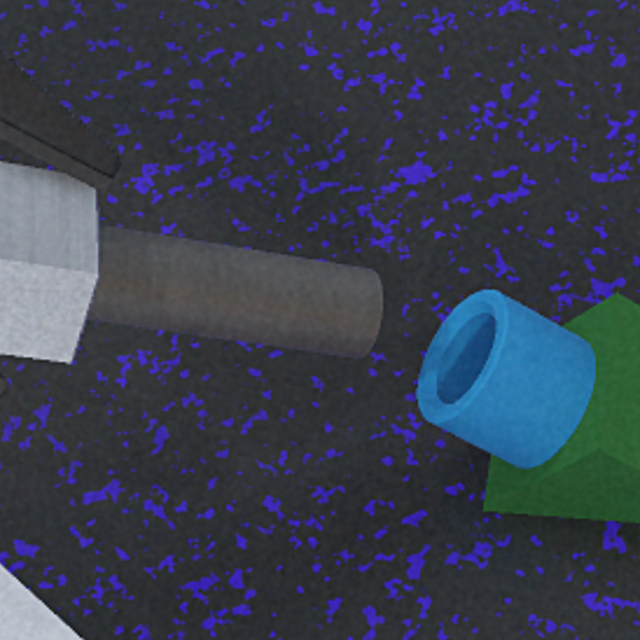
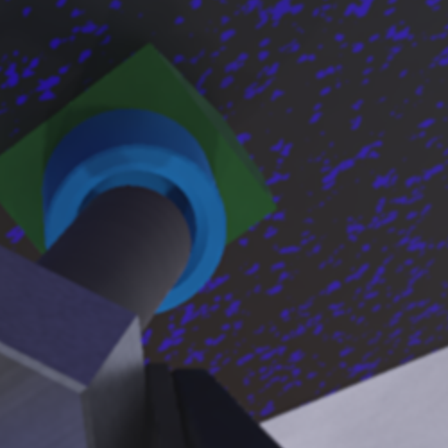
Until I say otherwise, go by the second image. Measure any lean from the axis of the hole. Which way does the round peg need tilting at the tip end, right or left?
Left
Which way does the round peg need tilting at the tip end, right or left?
Left
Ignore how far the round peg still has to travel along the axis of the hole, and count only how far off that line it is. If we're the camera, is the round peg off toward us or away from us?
toward us
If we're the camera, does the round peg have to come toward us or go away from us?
away from us
